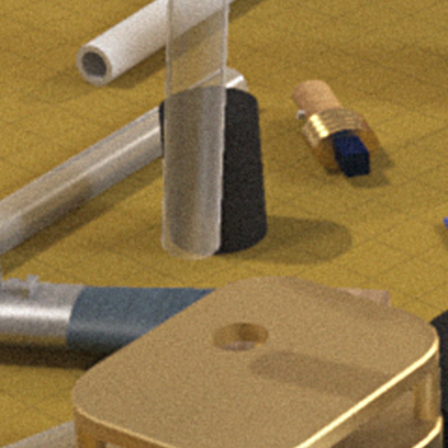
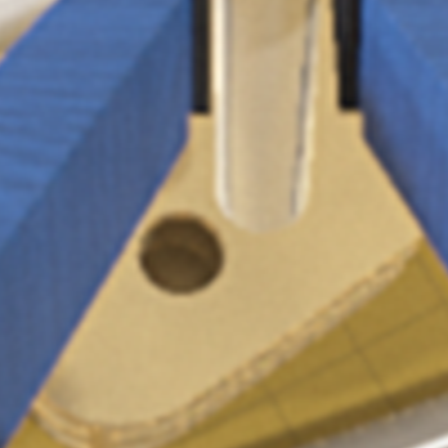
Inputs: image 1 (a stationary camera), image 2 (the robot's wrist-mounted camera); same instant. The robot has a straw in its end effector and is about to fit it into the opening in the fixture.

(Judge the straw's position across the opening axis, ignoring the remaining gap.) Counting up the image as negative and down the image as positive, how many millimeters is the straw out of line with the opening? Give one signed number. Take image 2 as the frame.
-3 mm
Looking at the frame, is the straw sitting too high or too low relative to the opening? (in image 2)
Too high
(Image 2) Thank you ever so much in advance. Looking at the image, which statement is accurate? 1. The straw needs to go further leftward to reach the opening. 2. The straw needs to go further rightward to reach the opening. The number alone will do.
1
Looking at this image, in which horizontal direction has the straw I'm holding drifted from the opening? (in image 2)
To the right.
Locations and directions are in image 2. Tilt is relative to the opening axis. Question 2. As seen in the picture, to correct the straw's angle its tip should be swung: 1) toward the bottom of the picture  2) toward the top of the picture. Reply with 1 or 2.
2
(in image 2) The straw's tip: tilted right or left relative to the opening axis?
right
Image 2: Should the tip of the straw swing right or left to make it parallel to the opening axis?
left
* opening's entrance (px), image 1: (239, 336)
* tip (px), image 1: (190, 243)
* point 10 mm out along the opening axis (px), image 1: (235, 287)
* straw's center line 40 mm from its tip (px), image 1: (196, 46)
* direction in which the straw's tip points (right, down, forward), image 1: [-0.11, 0.77, 0.63]
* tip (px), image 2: (262, 192)
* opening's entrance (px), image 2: (181, 253)
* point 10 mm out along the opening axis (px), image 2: (185, 235)
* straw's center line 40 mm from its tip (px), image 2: (267, 22)
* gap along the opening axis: 22 mm
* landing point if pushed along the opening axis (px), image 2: (248, 232)
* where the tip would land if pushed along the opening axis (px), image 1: (200, 351)
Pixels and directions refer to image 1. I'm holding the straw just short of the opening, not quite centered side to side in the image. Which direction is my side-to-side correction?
Rightward.
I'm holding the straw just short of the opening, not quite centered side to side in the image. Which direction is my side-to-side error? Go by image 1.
Leftward.
